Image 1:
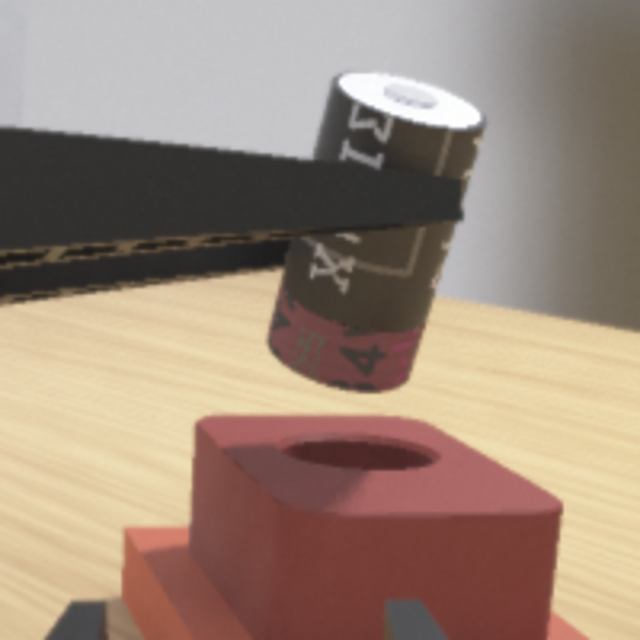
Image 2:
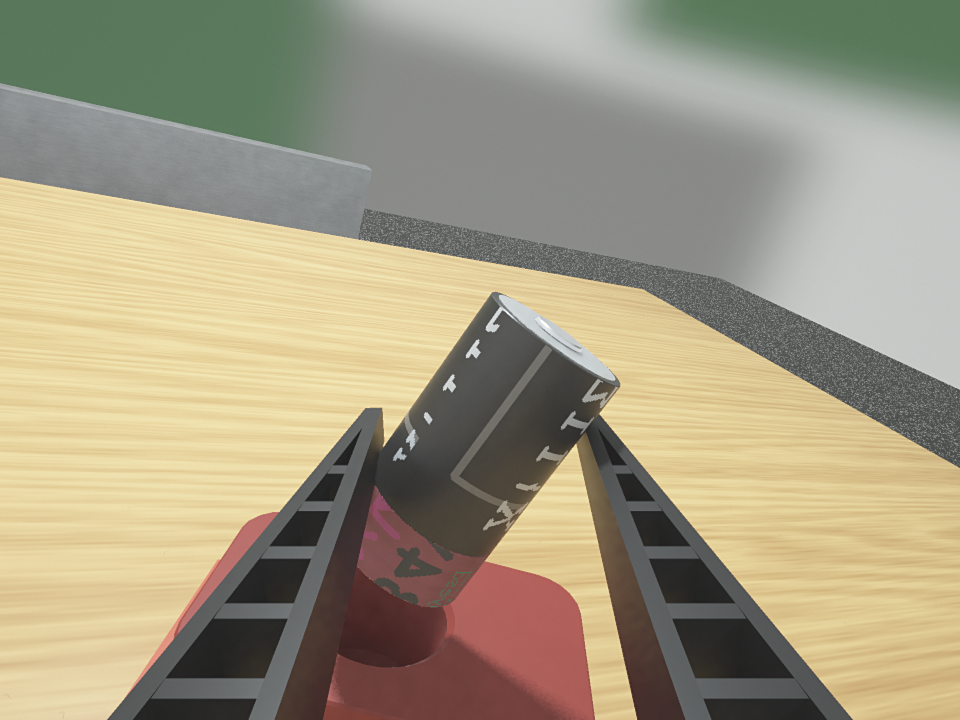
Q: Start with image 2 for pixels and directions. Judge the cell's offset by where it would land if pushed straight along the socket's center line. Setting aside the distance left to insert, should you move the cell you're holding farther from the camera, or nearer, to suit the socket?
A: Farther
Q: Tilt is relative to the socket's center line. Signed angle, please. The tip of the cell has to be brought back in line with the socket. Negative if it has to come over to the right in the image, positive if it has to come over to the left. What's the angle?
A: -20°
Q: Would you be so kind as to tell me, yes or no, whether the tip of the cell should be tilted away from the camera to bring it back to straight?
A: Yes
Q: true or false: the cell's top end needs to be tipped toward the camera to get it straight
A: true
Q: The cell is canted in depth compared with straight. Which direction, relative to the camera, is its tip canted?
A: Toward the camera
